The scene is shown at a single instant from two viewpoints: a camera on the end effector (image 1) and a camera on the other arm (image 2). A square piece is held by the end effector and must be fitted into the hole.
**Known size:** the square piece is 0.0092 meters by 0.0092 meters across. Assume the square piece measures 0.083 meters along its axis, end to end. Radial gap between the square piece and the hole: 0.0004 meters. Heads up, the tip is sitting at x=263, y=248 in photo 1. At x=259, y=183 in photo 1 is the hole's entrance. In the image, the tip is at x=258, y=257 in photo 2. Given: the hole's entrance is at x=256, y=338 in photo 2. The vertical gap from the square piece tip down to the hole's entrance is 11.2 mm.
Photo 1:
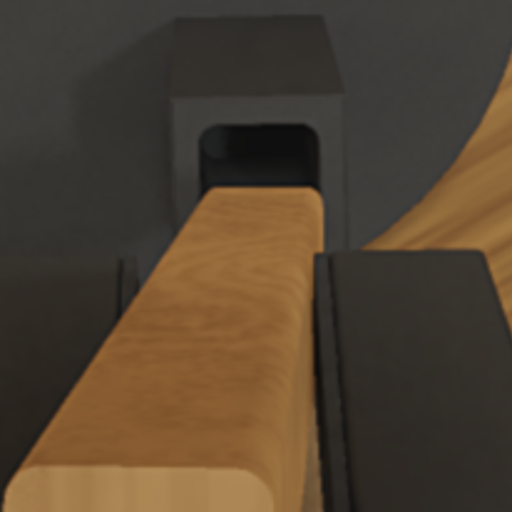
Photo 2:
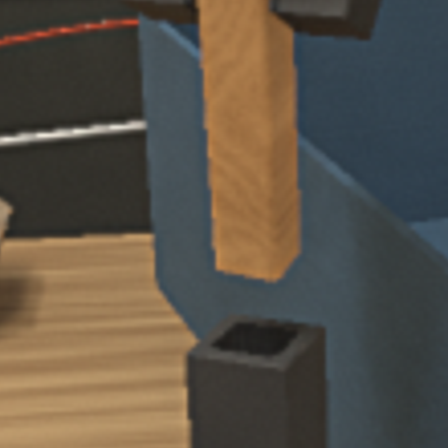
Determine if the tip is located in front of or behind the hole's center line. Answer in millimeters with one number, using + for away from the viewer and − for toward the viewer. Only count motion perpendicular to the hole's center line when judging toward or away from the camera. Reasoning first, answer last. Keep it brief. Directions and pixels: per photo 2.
Photo 2: tip at x=258, y=257, hole at x=256, y=338
Photo 1: tip at x=263, y=248, hole at x=259, y=183
Let g be the gap along the axis, d the offset away from photo 2's camera, and s the offset to the right in photo 2
s ≈ 0.8 mm
In photo 2 it looks 10.8 mm out along the axis: 0.91 g + 0.4 d = 10.8
In photo 1 it looks 4.9 mm out along the axis: 0.29 g + 0.9 d + 0.34 s = 4.9
Solving: g = 11.2 mm, d = 1.5 mm
So: 1.5

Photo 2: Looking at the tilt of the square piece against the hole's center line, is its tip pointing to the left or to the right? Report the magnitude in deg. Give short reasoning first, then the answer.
Tip at x=258, y=257
30 mm back along its center line: x=248, y=54
If it were straight, that would be at x=249, y=36
The difference has a component of 2.2 px to the left
At about 8.05 px/mm, that's 2.2 / 8.05 = 0.3 mm
Its back end leans asin(0.3 / 30) = 1° that way, so its tip points to the right
So: right, 1°

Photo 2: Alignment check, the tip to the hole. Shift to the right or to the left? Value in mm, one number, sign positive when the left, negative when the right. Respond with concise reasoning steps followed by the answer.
Tip at x=258, y=257, hole at x=256, y=338
Gap along the axis ≈ 11.2 mm
Pushed straight in, it lands at x=261, y=333
Its miss has a component of 5.6 px to the right
Scale that way ≈ 7.38 px/mm
Offset = 5.6 / 7.38 = 0.8 mm
So: 0.8

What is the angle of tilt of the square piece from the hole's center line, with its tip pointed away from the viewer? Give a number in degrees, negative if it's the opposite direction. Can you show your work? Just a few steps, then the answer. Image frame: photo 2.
If it were straight, the square piece would be seen about 69° from end-on
It's seen about 57° from end-on
Its back end leans 69 - 57 = 12° toward the viewer, so its tip points away from the viewer
So: 12
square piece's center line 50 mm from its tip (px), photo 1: x=214, y=390
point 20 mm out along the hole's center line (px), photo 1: x=267, y=265
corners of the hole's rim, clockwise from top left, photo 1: x=197, y=126, x=318, y=123, x=321, y=240, x=201, y=242
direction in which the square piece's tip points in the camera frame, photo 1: [0.13, 0.09, 0.99]
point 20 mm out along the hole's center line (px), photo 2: x=250, y=199
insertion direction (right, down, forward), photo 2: [0.00, 0.89, 0.46]
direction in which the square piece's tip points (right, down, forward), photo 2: [-0.01, 0.78, 0.63]
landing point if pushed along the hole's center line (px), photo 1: x=259, y=203

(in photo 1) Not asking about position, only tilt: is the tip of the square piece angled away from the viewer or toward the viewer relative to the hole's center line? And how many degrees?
away, 11°

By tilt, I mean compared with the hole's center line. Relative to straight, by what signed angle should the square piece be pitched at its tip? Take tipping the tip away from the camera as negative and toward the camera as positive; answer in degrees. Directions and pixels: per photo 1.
+11°
